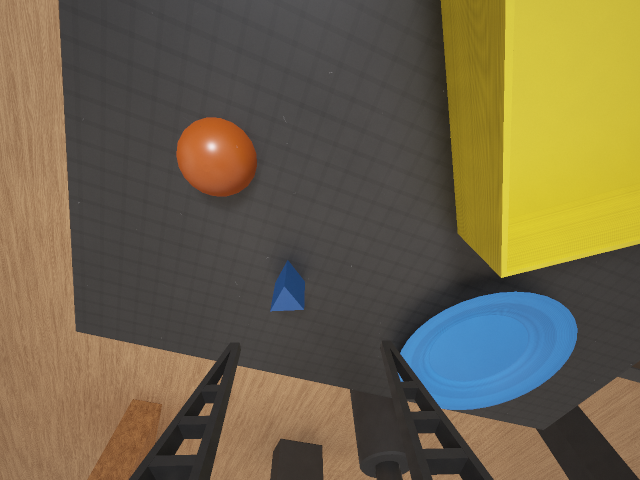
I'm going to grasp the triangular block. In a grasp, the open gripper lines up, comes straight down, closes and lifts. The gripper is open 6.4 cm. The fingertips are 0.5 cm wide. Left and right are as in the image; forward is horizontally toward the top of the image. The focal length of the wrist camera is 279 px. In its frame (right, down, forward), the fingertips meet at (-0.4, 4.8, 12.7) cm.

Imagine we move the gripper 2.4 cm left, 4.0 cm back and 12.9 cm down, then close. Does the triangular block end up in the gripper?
No.
